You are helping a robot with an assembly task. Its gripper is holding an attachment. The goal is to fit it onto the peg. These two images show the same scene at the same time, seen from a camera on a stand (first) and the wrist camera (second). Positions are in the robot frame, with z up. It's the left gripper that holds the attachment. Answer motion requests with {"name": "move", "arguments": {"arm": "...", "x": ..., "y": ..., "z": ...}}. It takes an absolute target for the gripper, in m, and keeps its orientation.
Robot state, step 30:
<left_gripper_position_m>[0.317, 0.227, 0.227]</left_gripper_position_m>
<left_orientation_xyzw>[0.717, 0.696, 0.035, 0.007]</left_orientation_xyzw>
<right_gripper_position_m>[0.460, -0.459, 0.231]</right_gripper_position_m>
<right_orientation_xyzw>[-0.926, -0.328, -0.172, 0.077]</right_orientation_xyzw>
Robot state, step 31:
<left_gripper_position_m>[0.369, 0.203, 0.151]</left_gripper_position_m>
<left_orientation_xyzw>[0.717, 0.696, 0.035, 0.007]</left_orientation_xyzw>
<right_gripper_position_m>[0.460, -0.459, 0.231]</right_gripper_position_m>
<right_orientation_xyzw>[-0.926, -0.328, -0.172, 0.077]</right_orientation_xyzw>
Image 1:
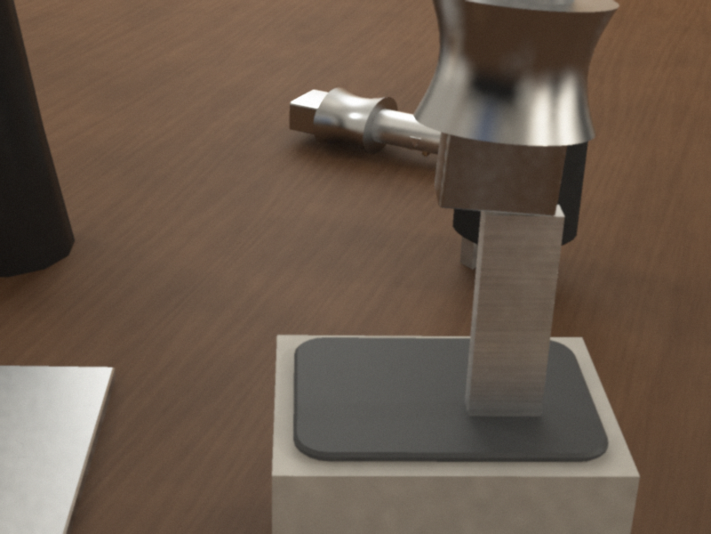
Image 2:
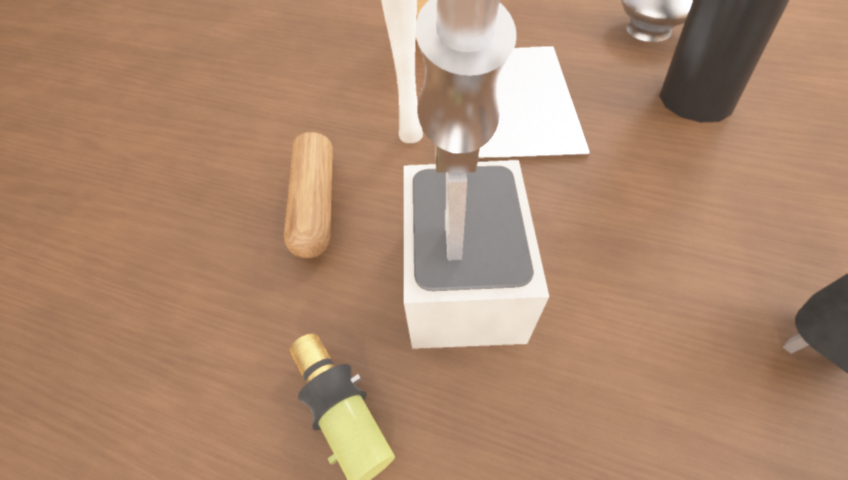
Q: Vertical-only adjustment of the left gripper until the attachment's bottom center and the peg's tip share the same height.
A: {"name": "move", "arguments": {"arm": "left", "x": 0.369, "y": 0.203, "z": 0.149}}

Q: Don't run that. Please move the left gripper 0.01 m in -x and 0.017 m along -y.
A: {"name": "move", "arguments": {"arm": "left", "x": 0.359, "y": 0.186, "z": 0.151}}

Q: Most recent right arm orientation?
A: [-0.926, -0.328, -0.172, 0.077]

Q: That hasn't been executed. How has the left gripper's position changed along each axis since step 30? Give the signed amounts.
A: [0.052, -0.024, -0.076]
